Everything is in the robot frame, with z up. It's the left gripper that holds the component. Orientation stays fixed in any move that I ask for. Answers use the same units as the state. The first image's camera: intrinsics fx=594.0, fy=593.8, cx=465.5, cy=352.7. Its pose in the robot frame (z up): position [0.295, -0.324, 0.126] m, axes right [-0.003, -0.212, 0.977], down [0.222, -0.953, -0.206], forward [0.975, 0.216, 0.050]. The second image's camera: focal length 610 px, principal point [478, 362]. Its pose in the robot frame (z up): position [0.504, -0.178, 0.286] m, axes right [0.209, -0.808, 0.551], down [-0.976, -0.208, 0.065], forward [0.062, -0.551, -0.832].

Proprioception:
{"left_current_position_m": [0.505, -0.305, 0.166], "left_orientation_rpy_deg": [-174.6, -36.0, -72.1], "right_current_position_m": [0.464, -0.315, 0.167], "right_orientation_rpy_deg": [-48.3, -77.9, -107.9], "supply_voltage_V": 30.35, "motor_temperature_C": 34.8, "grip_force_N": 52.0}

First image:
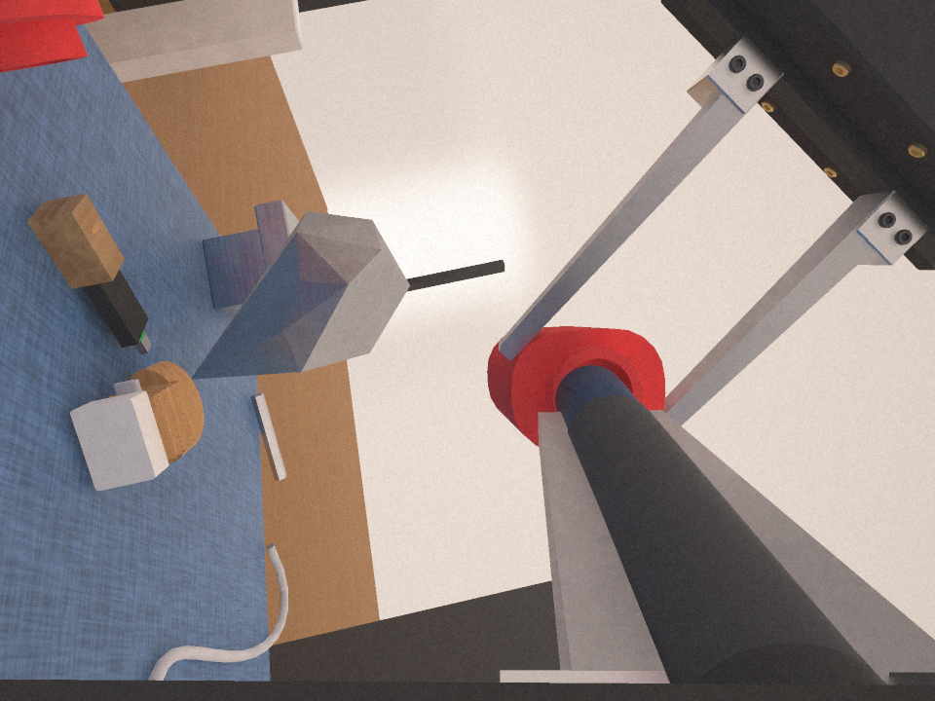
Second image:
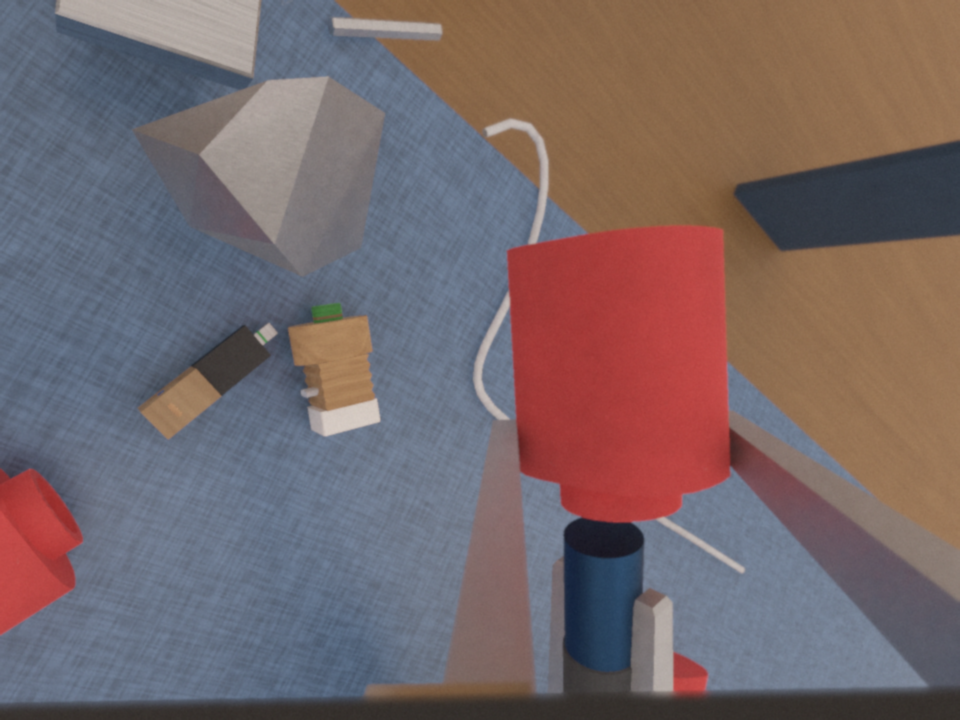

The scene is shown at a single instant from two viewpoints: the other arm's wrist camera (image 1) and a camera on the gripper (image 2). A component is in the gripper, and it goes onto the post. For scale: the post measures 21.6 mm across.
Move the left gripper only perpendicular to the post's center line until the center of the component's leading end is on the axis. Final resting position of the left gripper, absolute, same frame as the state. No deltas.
[0.505, -0.303, 0.162]

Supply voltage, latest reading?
30.35 V
